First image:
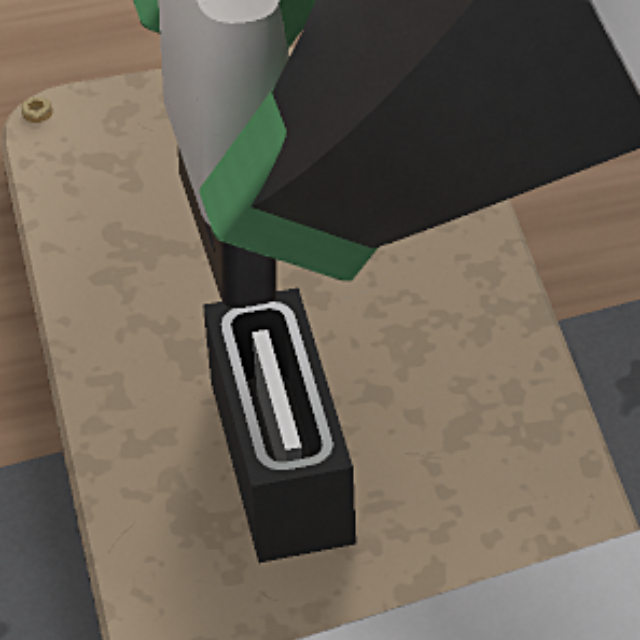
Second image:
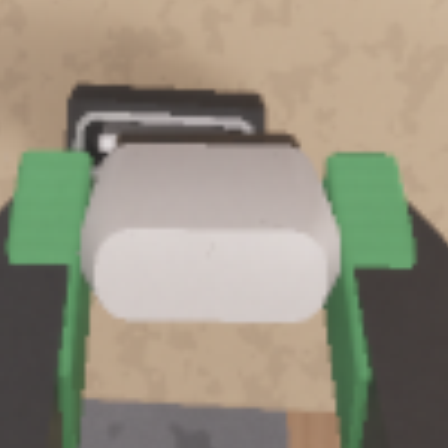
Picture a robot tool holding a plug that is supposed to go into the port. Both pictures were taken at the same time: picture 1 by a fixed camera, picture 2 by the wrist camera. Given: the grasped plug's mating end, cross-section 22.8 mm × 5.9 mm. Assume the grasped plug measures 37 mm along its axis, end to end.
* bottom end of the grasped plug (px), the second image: (206, 156)
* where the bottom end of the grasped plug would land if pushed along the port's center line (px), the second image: (202, 124)
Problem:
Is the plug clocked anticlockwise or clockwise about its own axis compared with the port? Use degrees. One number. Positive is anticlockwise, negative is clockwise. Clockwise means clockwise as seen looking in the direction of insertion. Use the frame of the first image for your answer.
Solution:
2
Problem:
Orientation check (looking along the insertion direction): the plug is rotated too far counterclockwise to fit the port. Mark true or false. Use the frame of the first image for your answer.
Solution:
True
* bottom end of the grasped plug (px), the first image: (226, 232)
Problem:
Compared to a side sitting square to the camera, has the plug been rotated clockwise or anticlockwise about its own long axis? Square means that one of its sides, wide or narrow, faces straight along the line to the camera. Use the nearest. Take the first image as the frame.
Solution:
anticlockwise
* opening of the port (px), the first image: (275, 383)
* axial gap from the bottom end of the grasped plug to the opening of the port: 19 mm
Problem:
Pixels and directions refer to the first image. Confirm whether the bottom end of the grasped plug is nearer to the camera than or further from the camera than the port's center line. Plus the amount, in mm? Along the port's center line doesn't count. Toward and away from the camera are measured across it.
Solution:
further, 4 mm
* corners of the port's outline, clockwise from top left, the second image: (84, 118), (249, 127), (247, 176), (81, 167)
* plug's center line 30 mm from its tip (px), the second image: (209, 247)
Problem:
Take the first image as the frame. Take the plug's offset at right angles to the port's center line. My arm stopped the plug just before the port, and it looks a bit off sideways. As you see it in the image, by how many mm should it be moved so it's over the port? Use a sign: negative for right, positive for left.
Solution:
-4 mm
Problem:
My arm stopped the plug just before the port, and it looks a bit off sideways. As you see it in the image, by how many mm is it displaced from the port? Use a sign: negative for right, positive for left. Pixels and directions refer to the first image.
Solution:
+4 mm
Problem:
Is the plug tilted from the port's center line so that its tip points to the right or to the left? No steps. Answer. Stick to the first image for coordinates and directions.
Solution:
left
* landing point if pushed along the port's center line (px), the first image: (238, 356)
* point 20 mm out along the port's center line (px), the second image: (164, 185)
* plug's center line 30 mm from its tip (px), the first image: (221, 7)
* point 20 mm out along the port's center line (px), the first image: (266, 253)
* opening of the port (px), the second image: (165, 147)
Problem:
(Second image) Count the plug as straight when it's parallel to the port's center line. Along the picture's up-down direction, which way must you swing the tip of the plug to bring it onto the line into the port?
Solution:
Downward
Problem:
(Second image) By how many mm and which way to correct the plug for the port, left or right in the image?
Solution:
5 mm left
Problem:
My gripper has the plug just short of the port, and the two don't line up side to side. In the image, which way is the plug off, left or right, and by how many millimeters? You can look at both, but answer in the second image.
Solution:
Right, 5 mm
